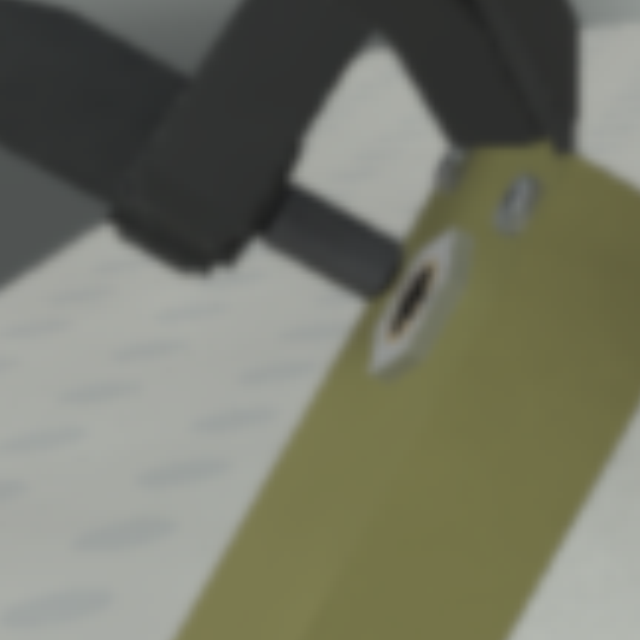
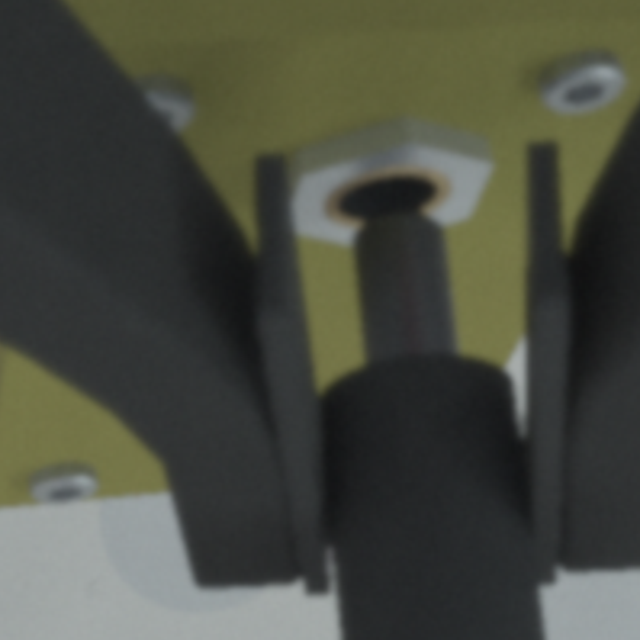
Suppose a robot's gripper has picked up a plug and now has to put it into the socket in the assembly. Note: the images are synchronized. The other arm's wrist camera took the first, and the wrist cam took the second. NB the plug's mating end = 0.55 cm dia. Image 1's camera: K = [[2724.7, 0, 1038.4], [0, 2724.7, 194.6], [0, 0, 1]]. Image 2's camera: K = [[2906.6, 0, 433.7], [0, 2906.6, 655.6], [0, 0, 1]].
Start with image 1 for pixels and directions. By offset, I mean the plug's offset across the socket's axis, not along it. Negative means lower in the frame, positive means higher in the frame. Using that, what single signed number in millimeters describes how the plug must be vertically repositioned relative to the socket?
-0.9 mm

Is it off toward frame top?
Yes

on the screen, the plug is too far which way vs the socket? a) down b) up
b

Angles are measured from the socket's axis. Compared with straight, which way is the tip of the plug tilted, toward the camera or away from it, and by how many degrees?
Toward the camera, 5°

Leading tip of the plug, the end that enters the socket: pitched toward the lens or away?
Toward the lens
